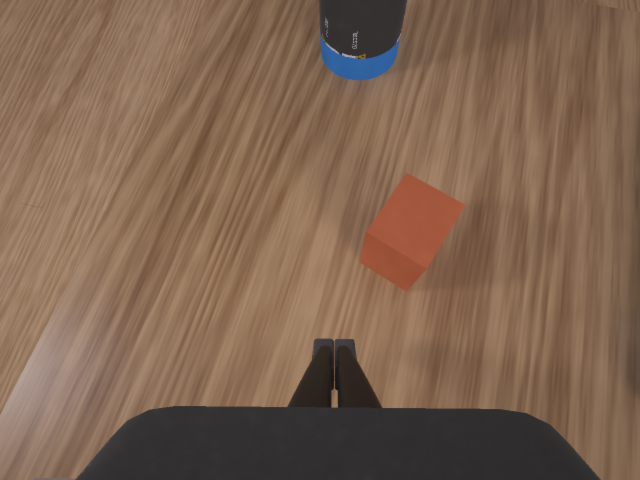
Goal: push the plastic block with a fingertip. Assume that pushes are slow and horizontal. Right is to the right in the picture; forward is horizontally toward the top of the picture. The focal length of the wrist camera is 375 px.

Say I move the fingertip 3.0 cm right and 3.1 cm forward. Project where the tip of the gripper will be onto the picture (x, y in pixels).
[411, 263]

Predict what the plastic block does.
It slides, and turns counterclockwise by about 20° (seen from above).

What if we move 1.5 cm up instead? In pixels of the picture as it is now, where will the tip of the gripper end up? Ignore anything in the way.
[334, 345]
